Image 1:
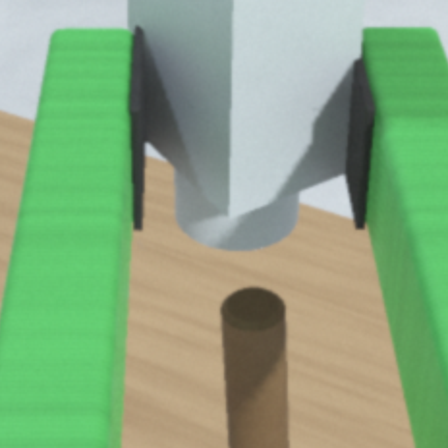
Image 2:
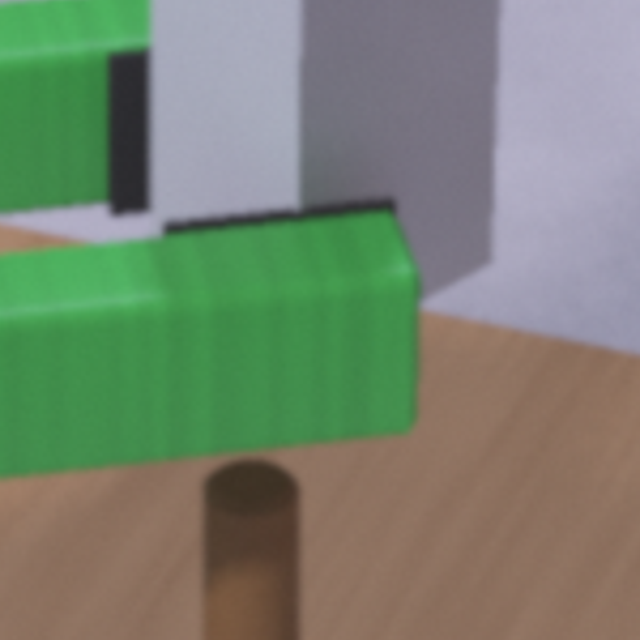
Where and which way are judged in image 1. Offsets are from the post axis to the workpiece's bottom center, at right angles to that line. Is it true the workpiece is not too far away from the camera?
No

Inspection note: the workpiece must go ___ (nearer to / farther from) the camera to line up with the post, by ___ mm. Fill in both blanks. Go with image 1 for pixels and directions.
Nearer to, 6.1 mm

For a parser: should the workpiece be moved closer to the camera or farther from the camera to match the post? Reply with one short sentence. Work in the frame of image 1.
It should be moved closer to the camera.

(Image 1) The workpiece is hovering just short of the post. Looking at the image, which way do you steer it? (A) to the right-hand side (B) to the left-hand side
A

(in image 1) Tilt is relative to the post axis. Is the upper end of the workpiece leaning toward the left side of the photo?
No

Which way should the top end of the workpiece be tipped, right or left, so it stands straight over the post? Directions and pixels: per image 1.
It should be tipped left.

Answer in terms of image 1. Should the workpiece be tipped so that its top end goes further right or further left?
left
